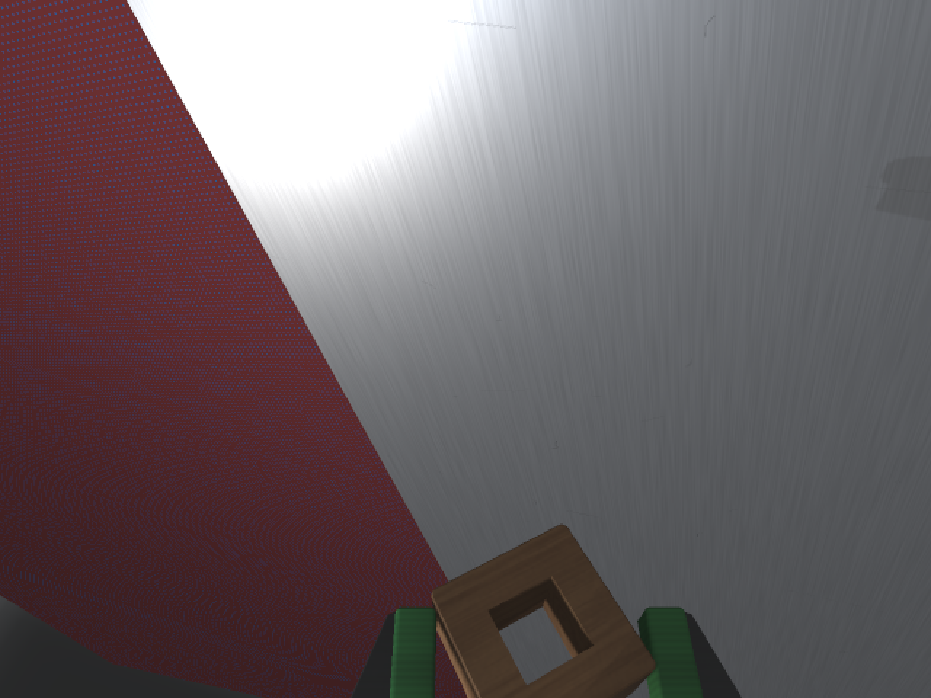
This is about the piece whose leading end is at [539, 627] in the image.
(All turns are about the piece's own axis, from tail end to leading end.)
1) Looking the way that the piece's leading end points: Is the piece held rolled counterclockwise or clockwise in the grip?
clockwise
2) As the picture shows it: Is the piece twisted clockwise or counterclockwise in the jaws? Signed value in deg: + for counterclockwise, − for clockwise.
27
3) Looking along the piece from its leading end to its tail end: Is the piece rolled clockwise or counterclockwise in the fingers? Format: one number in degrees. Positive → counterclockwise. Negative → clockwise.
27
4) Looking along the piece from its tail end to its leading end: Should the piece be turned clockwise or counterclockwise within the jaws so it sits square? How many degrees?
counterclockwise, 27°
